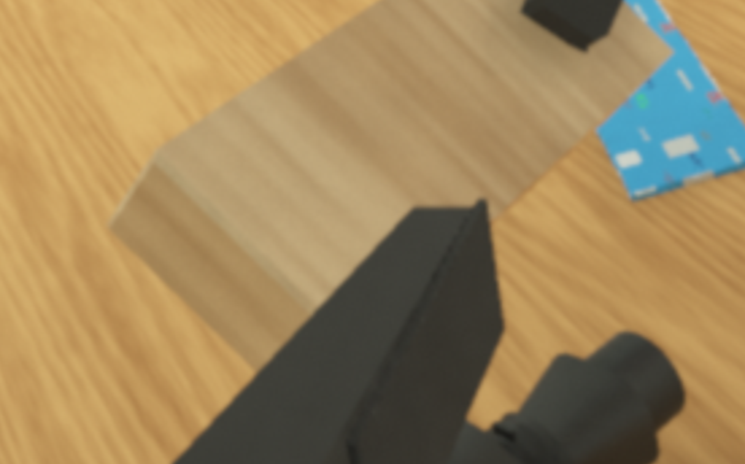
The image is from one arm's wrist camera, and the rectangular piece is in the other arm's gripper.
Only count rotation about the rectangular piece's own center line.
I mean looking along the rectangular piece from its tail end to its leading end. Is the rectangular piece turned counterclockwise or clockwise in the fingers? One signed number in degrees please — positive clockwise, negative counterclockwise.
11

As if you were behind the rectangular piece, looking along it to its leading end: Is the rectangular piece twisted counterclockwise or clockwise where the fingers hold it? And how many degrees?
11° clockwise

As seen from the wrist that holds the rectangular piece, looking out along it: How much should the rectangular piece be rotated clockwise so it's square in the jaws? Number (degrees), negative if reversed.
-11
